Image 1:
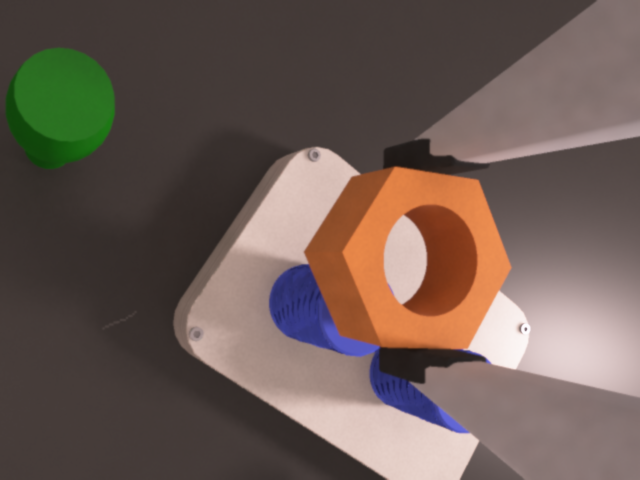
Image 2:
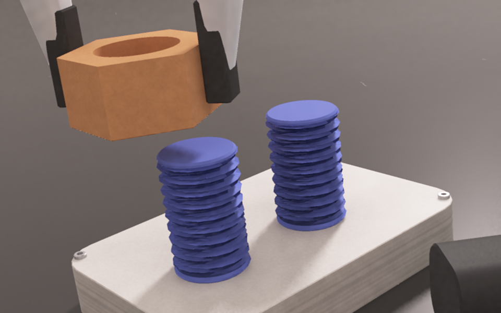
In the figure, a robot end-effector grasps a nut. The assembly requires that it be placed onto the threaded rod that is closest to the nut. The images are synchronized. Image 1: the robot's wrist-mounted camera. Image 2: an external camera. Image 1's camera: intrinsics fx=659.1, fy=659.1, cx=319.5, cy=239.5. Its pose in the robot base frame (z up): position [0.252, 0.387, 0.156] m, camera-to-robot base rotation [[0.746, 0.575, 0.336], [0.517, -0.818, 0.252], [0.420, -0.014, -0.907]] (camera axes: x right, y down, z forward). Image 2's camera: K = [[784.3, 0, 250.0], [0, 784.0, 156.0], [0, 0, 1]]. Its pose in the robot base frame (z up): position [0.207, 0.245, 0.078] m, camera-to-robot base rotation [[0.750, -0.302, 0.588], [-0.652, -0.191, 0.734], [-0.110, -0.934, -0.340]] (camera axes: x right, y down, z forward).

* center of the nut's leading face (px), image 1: (385, 259)
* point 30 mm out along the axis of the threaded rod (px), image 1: (424, 323)
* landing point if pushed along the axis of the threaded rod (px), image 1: (365, 258)

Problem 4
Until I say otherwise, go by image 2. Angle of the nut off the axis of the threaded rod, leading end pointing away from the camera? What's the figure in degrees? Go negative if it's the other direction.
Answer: 0.0
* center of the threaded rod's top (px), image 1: (359, 311)
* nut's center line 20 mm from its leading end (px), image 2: (136, 47)
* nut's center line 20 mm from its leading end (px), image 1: (431, 260)
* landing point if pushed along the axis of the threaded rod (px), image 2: (153, 148)
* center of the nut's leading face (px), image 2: (147, 115)
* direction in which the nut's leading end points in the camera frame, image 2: [0.11, 0.93, 0.34]

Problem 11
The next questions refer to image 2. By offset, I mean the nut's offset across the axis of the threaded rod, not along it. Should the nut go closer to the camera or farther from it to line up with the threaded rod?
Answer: Closer

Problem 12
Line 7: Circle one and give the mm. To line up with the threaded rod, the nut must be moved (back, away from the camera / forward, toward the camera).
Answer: Forward, toward the camera, 6.7 mm
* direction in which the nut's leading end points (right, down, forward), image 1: [-0.42, 0.01, 0.91]
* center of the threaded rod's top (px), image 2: (196, 149)
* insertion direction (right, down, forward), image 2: [0.11, 0.93, 0.34]
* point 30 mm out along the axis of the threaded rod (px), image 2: (181, 46)
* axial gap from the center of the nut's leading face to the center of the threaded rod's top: 10.1 mm
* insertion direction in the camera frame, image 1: [-0.42, 0.01, 0.91]
